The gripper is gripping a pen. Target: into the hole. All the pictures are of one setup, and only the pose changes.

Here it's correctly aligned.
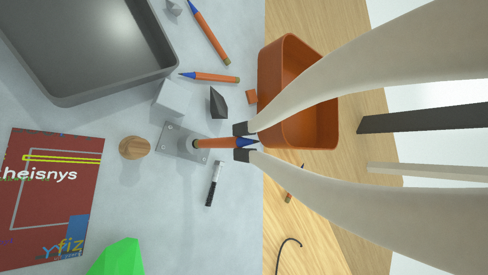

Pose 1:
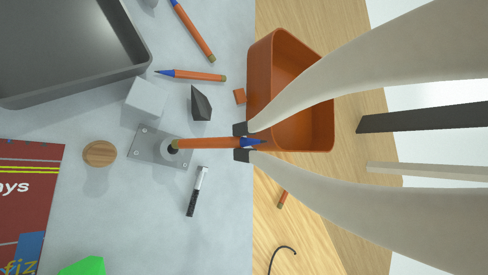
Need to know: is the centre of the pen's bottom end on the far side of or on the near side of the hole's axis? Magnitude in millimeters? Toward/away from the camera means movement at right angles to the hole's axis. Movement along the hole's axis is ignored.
0.7 mm to the near side

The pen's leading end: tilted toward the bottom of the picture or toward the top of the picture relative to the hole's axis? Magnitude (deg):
0 degrees

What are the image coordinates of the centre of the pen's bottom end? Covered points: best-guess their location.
(174, 144)

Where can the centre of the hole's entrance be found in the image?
(173, 148)

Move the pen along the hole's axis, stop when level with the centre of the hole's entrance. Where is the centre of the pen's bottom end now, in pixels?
(172, 144)

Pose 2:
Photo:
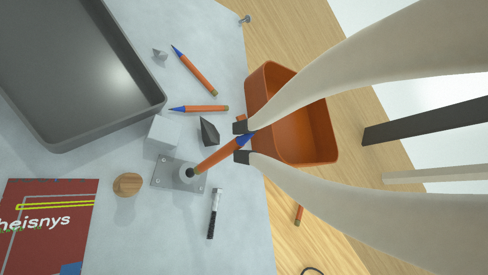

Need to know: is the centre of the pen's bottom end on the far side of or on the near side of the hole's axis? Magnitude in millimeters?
1.4 mm to the far side

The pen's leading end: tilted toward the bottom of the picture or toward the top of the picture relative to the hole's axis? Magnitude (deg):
10 degrees down

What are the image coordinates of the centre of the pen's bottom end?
(197, 170)

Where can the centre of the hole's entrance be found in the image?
(190, 172)

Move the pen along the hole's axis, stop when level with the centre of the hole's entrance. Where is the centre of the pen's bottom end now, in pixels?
(191, 172)

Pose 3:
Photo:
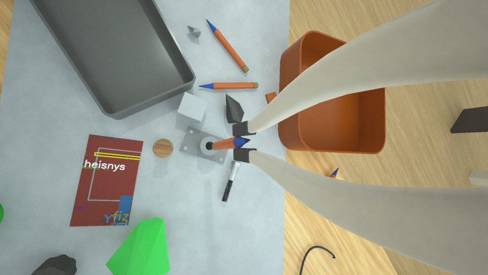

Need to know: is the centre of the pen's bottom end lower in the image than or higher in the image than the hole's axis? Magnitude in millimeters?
0.3 mm lower

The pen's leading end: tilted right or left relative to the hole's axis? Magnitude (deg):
0 degrees

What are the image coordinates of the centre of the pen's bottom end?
(215, 146)

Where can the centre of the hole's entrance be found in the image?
(209, 145)

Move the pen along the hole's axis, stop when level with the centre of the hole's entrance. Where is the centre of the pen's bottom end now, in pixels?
(211, 146)

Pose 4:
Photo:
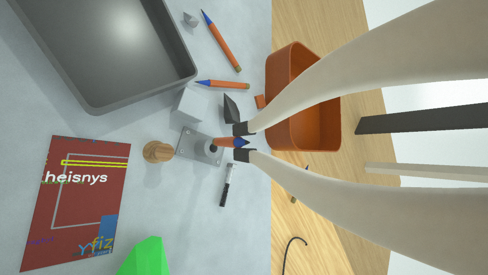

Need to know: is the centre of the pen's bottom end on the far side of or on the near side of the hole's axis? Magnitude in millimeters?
0.3 mm to the far side

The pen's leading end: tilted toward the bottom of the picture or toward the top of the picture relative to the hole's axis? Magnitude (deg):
2 degrees up

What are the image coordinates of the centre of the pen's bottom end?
(216, 141)

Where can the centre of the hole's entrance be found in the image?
(213, 147)

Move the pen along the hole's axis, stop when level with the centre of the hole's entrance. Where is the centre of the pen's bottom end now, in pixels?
(213, 141)
